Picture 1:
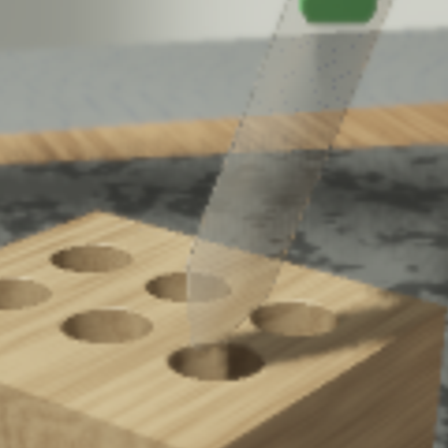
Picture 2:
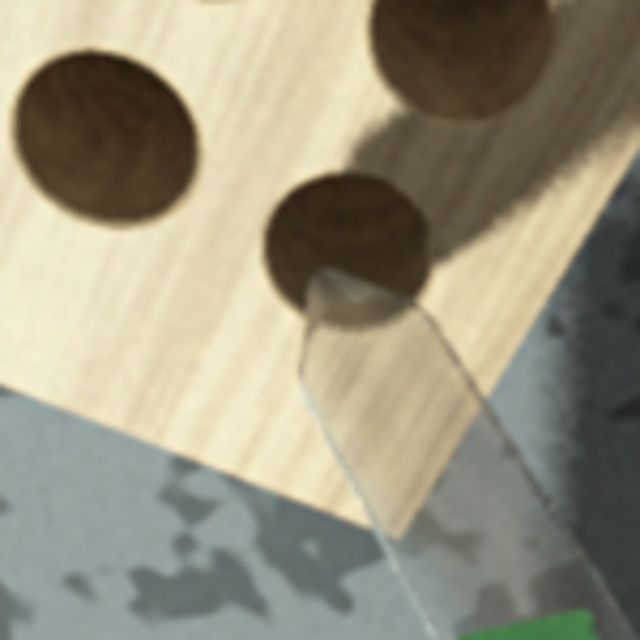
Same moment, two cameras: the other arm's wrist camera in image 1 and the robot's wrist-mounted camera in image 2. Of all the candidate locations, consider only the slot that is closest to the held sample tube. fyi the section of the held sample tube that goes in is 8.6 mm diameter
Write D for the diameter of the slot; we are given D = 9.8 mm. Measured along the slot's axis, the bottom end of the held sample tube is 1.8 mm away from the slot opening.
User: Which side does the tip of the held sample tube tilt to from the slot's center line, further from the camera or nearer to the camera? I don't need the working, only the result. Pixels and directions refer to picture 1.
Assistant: Further
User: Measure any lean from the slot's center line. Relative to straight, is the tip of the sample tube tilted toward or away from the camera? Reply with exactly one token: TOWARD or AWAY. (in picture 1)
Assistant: AWAY
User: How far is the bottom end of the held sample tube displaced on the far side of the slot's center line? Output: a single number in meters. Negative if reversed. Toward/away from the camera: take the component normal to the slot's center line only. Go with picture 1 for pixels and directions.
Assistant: -0.0007
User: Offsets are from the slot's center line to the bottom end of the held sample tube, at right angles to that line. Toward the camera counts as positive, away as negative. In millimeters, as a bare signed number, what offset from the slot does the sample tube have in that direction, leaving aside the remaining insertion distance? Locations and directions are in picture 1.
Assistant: 0.7
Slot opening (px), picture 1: (216, 359)
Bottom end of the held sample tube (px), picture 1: (201, 345)
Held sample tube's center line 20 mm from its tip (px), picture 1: (272, 168)
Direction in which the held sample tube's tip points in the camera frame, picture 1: [-0.34, 0.80, 0.49]
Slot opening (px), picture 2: (349, 254)
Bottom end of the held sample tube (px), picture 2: (326, 286)
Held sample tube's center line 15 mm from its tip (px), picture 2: (419, 444)
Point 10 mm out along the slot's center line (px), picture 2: (351, 355)
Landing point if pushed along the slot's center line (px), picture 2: (326, 269)
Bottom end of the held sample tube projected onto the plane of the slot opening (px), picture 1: (200, 362)
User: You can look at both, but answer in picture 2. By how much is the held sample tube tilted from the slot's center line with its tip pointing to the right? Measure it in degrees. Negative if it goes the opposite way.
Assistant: -19
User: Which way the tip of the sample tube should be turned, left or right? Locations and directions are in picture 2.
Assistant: It should be turned to the right.
